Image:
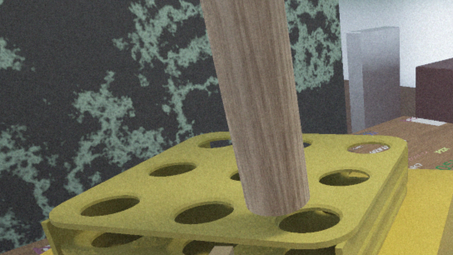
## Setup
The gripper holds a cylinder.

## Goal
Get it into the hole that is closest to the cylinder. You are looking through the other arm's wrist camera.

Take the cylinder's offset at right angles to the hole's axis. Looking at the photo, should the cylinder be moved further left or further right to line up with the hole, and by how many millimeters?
Further right, 12.0 mm
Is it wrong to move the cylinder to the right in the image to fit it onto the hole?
No
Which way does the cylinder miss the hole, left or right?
left
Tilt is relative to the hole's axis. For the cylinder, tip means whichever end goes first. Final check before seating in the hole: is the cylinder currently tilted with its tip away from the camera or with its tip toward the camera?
It is tilted with its tip 8° away from the camera.
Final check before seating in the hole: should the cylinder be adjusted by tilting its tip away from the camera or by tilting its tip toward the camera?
It should be adjusted by tilting its tip 8° toward the camera.
